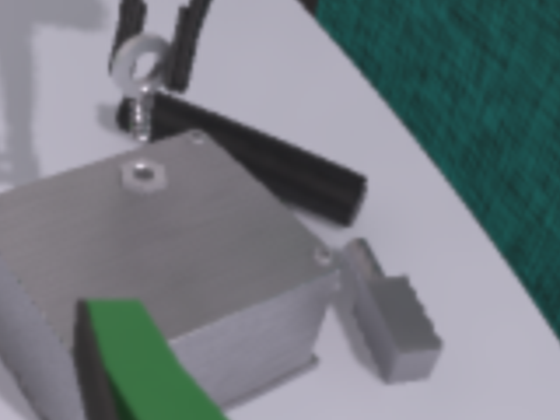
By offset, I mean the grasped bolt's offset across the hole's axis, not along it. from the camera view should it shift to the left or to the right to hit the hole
to the right

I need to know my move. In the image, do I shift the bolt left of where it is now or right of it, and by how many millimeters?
Right of it, 1.9 mm

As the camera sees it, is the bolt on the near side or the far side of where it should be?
the far side
